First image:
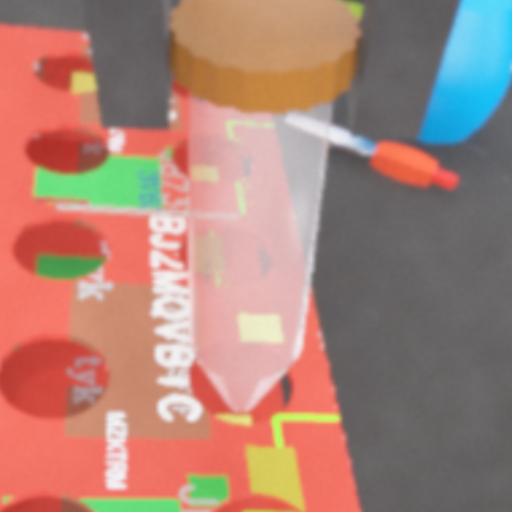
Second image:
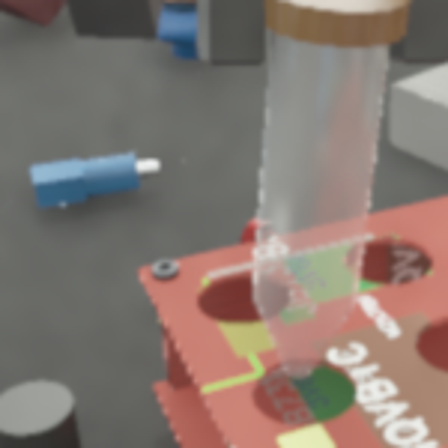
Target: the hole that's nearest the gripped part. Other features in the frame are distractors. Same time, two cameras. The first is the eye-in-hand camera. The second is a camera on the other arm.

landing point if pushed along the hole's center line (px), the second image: (297, 373)
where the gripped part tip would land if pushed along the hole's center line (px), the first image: (240, 403)
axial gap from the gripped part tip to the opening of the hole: 0.6 mm
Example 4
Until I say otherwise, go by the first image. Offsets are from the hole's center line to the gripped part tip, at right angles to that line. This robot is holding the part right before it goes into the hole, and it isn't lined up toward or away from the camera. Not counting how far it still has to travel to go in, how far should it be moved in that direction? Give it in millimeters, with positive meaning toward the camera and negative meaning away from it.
-5.9 mm
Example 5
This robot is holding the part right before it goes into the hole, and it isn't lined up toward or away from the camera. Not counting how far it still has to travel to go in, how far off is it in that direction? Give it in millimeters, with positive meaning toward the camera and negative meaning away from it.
+5.9 mm
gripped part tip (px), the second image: (296, 370)
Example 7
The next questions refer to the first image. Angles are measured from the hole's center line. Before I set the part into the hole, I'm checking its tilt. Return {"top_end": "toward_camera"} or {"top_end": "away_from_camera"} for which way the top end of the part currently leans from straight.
{"top_end": "toward_camera"}
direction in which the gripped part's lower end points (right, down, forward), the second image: [-0.10, 0.87, 0.48]
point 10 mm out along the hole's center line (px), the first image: (248, 347)
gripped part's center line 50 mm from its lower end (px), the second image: (319, 153)
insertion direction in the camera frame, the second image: [0.01, 0.86, 0.51]
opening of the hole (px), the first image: (240, 380)
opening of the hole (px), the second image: (304, 390)
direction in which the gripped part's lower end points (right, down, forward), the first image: [-0.02, 0.71, 0.70]
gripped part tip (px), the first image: (240, 401)
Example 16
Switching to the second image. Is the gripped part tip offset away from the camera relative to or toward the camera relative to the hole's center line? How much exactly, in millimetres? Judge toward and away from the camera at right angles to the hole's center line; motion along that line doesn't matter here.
away, 5.8 mm
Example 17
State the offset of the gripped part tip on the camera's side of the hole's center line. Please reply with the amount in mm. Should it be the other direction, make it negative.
-5.8
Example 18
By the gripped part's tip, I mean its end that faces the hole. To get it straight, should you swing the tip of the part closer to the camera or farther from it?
farther
